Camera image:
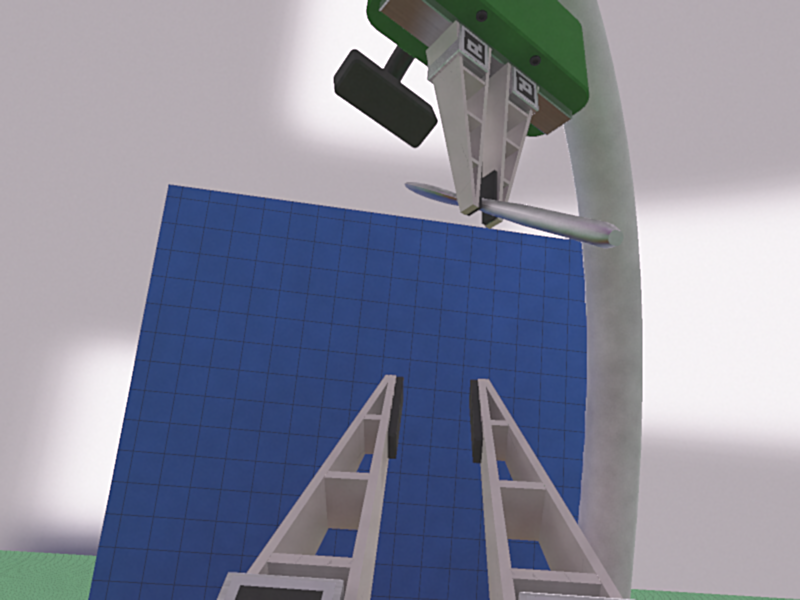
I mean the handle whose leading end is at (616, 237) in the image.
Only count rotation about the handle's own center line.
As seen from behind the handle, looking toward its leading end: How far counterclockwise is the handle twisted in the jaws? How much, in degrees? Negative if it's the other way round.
-9
